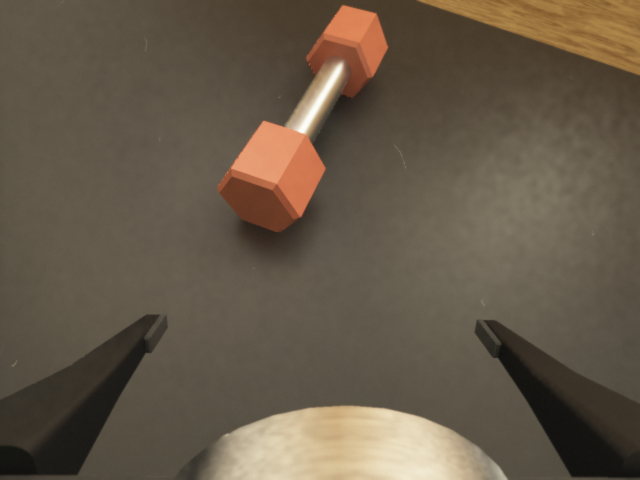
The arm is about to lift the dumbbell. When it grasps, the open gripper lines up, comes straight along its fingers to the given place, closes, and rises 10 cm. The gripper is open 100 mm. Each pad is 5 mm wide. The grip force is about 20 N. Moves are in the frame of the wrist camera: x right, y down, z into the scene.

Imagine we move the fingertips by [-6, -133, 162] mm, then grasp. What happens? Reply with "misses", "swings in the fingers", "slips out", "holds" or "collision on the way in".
slips out

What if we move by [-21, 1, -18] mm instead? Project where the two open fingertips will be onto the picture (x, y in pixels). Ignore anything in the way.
[67, 337] and [425, 342]
